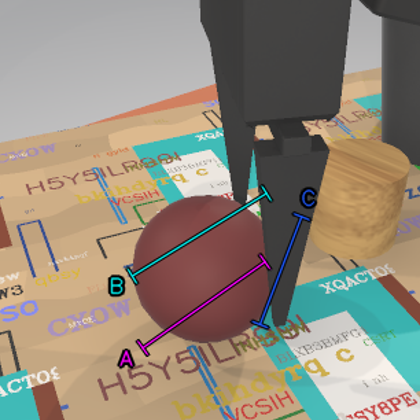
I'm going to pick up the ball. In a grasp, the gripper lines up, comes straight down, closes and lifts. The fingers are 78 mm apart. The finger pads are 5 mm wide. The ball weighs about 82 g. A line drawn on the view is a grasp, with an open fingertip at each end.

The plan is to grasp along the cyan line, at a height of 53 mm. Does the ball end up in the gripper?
No.
